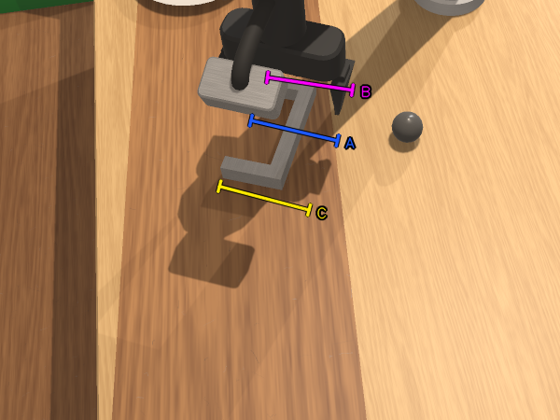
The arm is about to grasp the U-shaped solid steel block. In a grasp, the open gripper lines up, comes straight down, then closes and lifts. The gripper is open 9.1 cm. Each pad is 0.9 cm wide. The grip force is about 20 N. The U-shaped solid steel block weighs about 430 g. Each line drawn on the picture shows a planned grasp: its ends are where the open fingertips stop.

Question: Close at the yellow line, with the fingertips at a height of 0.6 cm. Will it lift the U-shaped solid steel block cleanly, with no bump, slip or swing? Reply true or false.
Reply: false
